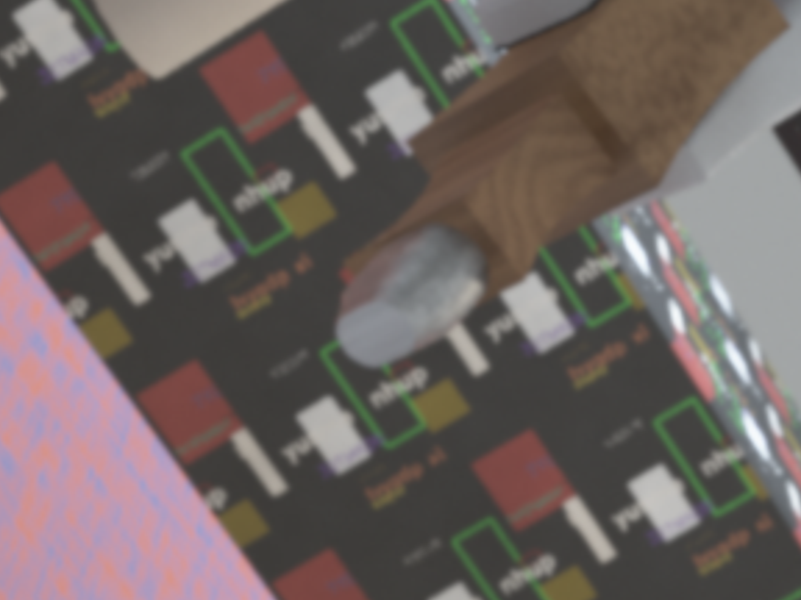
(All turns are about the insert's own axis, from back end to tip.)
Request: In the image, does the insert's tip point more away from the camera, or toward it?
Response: toward
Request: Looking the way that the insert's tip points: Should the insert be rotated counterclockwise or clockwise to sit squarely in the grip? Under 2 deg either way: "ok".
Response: counterclockwise
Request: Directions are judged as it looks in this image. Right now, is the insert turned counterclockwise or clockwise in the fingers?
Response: counterclockwise
